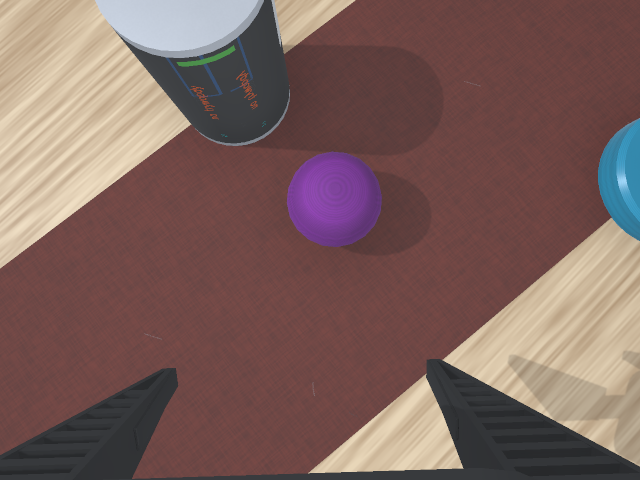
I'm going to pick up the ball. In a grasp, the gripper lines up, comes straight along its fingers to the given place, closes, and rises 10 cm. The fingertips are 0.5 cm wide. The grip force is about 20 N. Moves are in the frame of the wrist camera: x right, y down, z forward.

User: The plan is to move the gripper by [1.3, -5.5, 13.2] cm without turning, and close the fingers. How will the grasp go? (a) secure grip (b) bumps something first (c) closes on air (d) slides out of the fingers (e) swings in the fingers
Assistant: a

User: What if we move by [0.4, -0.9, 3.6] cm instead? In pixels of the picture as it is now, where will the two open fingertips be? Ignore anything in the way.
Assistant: [226, 314] and [410, 308]

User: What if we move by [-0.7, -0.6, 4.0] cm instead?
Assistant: [197, 322] and [375, 315]

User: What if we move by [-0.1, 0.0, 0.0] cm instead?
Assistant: [174, 376] and [423, 368]

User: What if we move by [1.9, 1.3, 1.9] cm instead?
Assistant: [262, 397] and [472, 390]
